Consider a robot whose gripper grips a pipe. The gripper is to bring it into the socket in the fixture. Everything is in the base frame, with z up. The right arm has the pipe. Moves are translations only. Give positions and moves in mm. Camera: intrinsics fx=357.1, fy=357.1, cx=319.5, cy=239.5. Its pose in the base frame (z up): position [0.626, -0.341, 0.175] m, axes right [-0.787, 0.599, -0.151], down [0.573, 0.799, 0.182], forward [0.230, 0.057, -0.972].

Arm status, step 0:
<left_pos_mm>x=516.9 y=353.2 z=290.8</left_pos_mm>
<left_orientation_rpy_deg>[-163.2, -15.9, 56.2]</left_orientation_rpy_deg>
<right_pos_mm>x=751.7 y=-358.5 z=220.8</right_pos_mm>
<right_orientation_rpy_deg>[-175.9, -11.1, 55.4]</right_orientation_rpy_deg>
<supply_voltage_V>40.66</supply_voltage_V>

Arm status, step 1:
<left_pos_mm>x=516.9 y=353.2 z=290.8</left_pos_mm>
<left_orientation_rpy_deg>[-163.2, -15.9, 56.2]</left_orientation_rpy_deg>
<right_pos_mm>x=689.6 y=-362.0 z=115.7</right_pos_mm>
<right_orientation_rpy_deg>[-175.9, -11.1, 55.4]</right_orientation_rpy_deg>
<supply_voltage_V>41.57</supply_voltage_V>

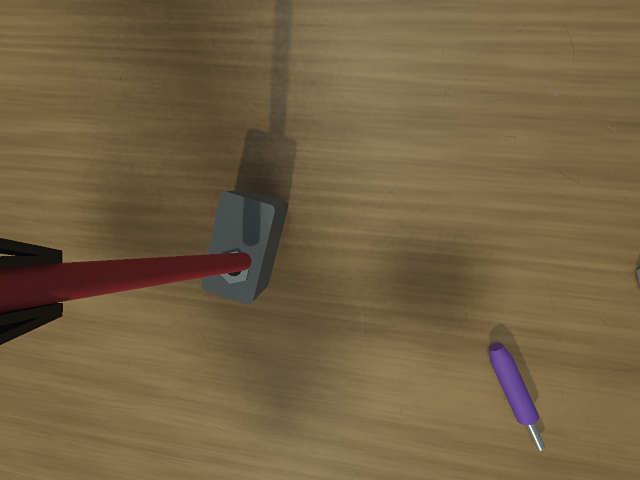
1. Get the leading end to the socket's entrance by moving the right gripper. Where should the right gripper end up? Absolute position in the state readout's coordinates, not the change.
x=698.0 y=-362.5 z=109.6
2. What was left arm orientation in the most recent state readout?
[-163.2, -15.9, 56.2]
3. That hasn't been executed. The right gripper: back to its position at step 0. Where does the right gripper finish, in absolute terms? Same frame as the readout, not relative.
x=751.7 y=-358.5 z=220.8
